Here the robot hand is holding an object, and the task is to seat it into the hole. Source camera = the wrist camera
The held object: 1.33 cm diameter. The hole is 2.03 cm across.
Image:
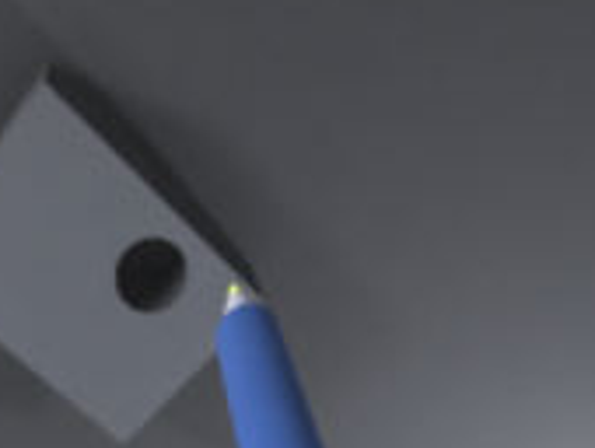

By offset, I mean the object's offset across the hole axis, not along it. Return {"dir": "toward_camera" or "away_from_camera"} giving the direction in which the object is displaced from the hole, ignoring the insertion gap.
{"dir": "toward_camera"}
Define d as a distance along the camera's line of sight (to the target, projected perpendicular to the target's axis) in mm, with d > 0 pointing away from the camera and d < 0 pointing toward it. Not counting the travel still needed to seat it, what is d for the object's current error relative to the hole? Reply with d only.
-3.9
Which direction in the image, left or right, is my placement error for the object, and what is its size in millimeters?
Right, 19.8 mm
